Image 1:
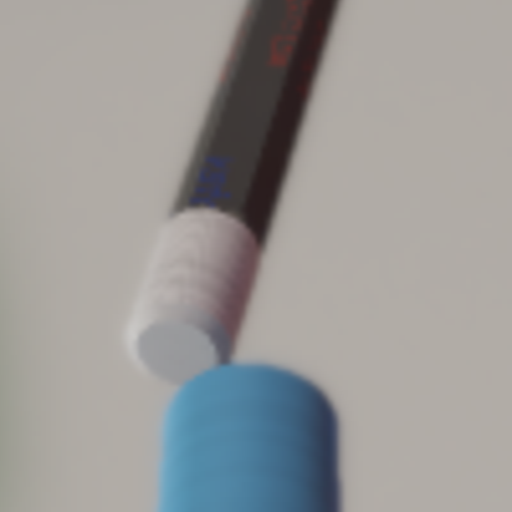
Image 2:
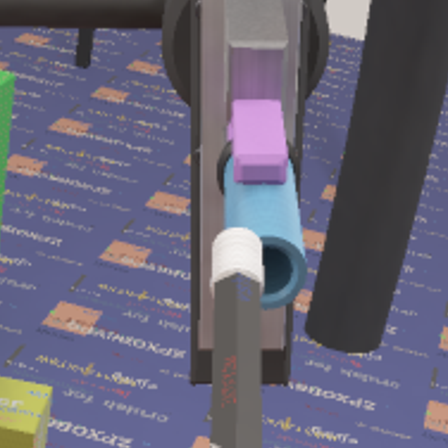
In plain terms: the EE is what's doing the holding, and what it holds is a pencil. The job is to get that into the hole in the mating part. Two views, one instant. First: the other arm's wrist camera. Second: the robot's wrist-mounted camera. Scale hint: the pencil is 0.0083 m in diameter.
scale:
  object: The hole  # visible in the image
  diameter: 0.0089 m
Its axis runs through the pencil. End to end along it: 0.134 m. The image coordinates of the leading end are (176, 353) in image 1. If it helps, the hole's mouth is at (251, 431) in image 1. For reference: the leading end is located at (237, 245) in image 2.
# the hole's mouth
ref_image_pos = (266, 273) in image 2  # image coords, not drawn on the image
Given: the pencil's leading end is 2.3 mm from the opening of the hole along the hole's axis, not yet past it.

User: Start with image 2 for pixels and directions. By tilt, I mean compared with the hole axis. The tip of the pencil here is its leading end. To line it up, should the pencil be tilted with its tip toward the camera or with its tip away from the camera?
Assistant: Tilt it 10.0° with its tip away from the camera.

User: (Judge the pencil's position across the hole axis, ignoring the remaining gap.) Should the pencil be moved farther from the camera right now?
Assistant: Yes

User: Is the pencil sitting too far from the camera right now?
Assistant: No

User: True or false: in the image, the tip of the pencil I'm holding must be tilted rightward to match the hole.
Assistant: False

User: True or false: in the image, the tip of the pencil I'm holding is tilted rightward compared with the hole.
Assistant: True

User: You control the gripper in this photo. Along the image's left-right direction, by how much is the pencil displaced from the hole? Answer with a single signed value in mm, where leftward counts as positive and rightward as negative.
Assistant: +4.6 mm
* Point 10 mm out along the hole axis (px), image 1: (253, 347)
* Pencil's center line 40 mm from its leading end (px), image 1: (274, 60)
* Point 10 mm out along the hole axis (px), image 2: (269, 299)
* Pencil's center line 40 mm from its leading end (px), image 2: (236, 402)
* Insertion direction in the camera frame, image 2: [0.02, -0.60, 0.80]
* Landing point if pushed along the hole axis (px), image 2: (237, 240)
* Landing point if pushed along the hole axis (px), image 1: (175, 373)

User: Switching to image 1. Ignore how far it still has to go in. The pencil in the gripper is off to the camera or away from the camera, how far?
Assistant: To the camera, 5.4 mm.

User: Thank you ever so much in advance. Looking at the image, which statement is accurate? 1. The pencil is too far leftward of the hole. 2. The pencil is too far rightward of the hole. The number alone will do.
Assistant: 1
